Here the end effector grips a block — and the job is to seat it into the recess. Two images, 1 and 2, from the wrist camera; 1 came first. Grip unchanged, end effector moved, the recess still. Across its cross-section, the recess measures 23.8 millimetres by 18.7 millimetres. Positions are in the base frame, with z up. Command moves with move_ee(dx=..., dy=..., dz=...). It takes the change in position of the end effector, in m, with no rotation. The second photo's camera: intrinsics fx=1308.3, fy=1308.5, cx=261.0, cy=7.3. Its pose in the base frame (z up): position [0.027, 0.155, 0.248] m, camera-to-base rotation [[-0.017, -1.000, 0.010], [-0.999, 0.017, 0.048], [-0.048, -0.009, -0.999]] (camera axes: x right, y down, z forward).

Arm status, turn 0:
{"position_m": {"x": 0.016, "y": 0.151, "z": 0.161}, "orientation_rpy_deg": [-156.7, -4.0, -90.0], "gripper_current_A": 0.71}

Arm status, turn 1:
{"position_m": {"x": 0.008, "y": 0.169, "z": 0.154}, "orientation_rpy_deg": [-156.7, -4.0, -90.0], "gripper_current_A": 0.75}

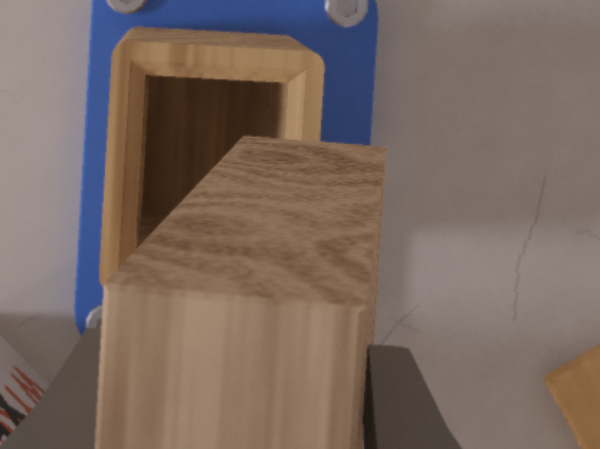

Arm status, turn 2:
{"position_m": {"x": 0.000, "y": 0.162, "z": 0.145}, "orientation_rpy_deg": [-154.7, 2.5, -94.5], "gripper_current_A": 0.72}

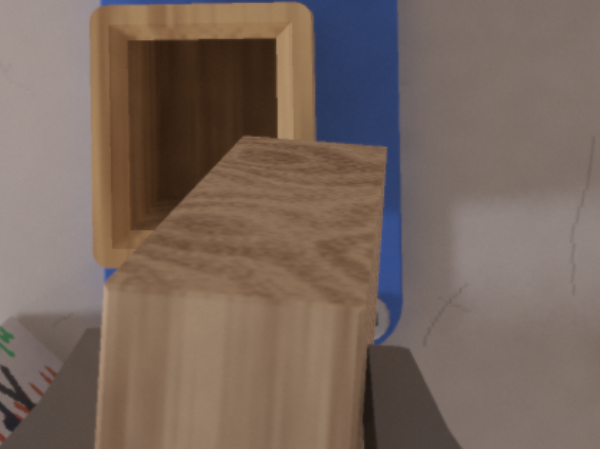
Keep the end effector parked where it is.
move_ee(dx=0.000, dy=0.000, dz=0.000)
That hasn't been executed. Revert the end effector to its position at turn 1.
move_ee(dx=0.008, dy=0.007, dz=0.009)
